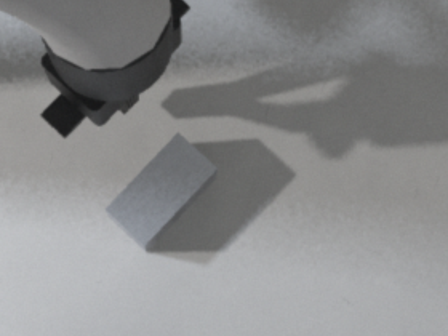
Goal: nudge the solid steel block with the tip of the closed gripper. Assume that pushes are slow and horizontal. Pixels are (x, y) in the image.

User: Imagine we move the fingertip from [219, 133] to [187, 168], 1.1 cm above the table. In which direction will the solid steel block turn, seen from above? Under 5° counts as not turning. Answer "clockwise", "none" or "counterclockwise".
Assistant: none
